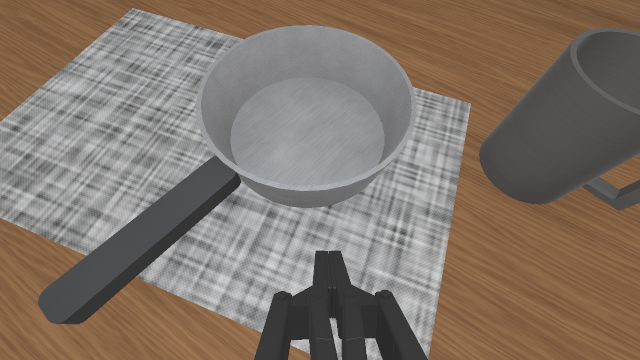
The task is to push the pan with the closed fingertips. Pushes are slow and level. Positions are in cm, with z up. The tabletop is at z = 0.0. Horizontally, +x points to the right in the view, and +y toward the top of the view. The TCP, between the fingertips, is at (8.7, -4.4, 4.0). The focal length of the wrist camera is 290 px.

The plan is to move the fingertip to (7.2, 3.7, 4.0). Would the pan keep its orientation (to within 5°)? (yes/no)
yes

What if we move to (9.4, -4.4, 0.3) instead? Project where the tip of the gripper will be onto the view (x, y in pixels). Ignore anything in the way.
(335, 275)

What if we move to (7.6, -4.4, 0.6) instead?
(308, 274)

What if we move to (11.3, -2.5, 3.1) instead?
(368, 236)

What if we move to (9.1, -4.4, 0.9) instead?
(331, 273)

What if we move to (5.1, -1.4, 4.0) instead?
(269, 214)

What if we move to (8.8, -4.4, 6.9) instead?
(333, 250)
